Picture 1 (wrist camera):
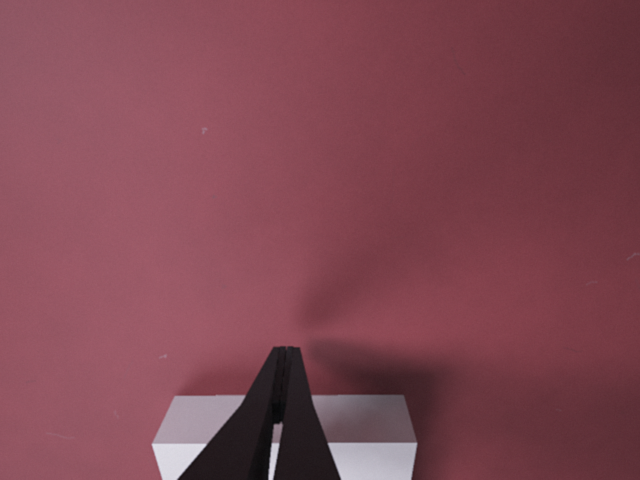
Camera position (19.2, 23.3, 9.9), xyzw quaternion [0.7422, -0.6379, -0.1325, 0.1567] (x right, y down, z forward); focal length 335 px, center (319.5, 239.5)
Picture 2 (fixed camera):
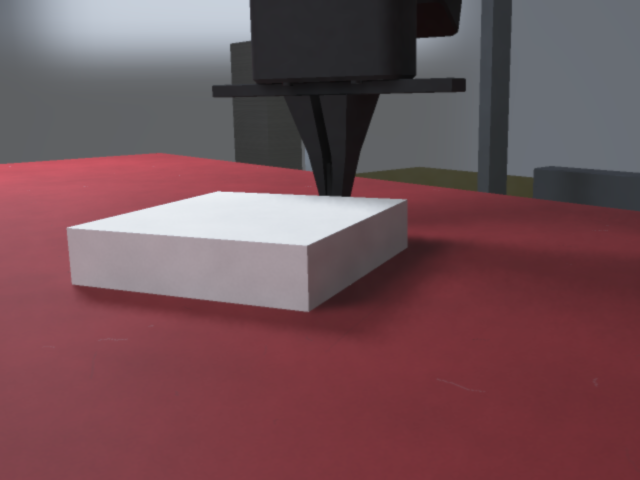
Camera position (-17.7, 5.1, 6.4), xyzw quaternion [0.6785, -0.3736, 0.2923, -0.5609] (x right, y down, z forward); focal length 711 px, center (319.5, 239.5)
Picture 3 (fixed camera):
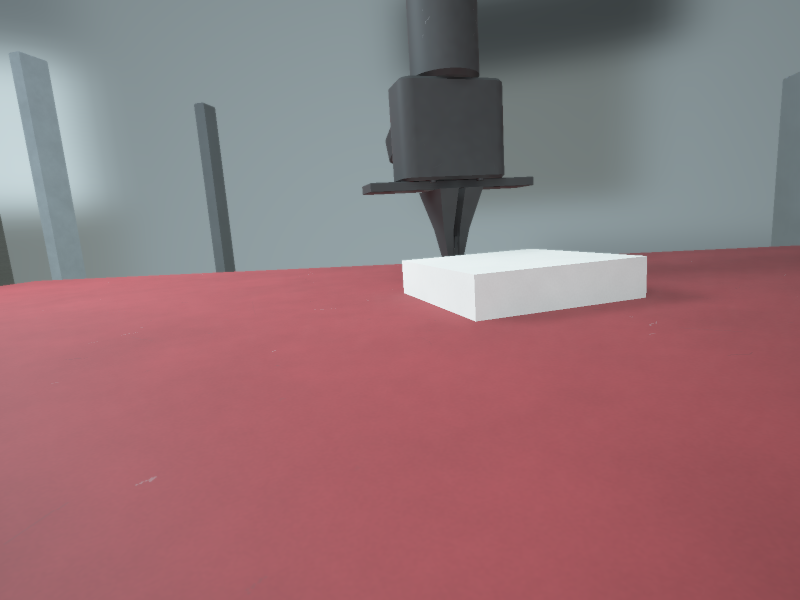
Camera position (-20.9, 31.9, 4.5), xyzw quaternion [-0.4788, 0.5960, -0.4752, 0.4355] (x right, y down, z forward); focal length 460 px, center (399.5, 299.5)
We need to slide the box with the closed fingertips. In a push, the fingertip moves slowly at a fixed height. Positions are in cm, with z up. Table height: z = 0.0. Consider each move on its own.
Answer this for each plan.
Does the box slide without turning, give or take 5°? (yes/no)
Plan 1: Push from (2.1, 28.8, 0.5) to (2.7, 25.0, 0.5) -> yes
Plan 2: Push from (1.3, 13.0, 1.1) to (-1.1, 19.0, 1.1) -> no
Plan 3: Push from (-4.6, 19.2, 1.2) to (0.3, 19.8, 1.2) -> no
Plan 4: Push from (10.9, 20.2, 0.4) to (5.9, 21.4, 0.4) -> yes
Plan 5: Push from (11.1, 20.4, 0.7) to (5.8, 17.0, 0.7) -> no
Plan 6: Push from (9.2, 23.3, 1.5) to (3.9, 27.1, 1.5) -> no
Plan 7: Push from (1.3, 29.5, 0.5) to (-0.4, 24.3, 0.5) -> no
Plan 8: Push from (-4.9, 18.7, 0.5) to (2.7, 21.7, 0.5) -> yes
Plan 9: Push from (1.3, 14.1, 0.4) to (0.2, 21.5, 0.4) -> no
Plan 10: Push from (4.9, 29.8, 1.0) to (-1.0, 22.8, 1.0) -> no
